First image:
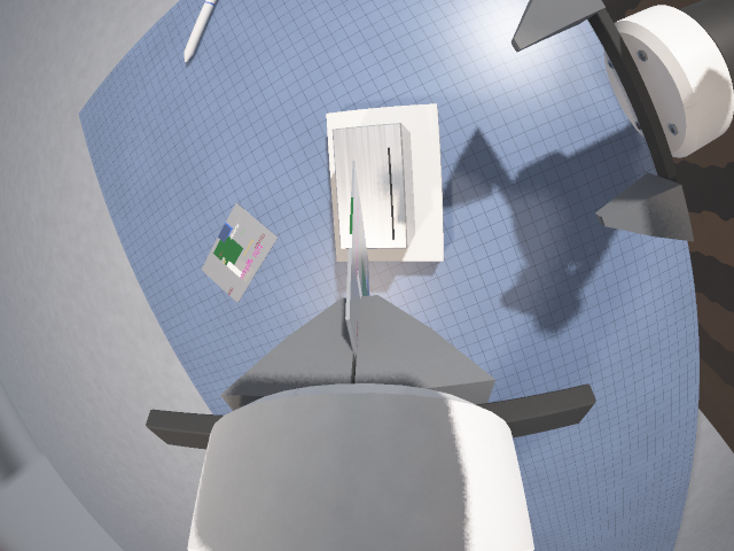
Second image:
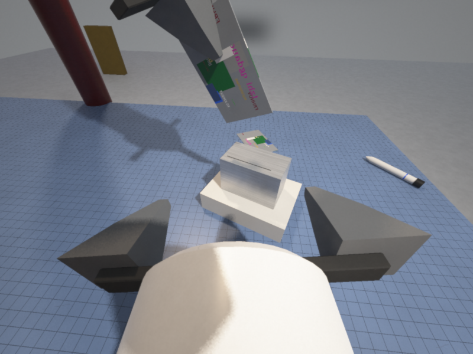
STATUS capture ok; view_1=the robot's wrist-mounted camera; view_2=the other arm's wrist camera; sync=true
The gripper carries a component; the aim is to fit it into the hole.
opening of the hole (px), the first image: [391, 194]
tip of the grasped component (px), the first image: [361, 215]
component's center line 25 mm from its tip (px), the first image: [361, 248]
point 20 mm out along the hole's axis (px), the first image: [385, 196]
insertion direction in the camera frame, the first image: [0.24, -0.25, 0.94]
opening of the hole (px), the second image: [247, 162]
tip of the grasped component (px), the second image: [247, 118]
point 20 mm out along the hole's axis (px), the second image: [249, 147]
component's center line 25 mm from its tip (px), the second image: [236, 94]
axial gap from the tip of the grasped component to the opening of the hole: 48.9 mm
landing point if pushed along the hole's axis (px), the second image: [245, 158]
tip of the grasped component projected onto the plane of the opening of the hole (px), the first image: [381, 205]

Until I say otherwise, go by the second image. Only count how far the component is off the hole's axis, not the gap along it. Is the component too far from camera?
Yes

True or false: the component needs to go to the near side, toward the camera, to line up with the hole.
True

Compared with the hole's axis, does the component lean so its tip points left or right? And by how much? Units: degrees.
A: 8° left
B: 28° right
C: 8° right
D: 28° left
B

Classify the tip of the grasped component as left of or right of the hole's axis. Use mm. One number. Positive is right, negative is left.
-3.6

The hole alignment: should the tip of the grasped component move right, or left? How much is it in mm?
3.6 mm right
